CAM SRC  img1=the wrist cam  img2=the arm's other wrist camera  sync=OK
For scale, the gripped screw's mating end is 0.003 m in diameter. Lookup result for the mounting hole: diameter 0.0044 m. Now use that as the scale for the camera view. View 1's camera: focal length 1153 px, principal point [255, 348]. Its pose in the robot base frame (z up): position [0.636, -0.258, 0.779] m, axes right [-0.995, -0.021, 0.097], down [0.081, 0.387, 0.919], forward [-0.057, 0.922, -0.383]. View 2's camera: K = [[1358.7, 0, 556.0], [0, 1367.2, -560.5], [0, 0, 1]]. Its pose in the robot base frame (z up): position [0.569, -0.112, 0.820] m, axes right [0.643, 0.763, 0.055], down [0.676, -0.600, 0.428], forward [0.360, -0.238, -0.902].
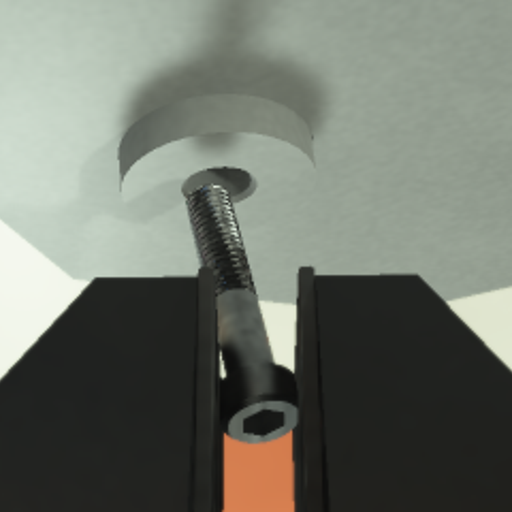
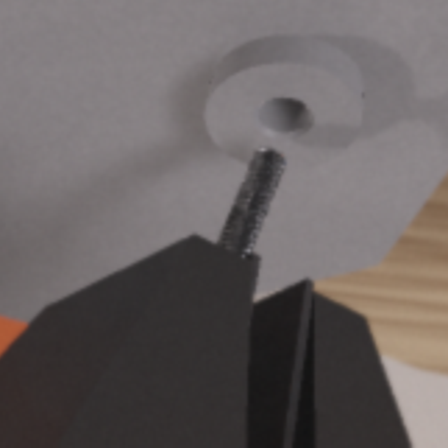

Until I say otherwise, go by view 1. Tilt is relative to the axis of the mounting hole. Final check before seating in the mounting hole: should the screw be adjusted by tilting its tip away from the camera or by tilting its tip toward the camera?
It should be adjusted by tilting its tip 14.6° toward the camera.

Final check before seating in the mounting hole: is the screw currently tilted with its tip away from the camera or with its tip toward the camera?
It is tilted with its tip 14.6° away from the camera.

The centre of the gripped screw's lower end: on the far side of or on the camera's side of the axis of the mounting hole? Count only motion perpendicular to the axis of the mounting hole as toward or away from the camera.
Camera's side

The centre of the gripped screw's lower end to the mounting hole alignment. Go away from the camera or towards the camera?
Away

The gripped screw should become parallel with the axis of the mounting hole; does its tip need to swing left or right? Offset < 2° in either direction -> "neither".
Right

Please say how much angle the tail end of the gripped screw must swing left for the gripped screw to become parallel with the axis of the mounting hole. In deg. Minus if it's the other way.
6.4

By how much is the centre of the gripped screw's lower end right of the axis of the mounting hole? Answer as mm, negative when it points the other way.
-0.8
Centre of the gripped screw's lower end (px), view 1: [207, 199]
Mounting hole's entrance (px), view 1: [219, 187]
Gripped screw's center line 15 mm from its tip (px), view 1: [254, 384]
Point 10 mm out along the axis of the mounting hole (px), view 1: [232, 323]
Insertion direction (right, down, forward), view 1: [-0.10, -0.92, 0.38]
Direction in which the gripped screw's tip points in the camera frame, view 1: [-0.20, -0.78, 0.60]
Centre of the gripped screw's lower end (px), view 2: [271, 157]
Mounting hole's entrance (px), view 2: [283, 118]
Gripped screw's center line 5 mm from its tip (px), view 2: [247, 215]
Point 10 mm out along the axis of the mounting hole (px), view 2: [267, 231]
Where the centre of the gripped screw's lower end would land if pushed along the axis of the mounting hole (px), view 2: [274, 135]
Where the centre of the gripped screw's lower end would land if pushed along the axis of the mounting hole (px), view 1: [205, 172]

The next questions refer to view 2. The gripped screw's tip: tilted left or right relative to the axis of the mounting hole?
Right

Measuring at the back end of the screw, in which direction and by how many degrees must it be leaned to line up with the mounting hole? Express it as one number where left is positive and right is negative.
-13.9°

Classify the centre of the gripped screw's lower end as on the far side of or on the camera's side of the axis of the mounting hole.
Far side

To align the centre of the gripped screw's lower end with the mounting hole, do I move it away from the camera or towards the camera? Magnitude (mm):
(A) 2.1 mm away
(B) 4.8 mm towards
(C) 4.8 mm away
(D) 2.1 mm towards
D
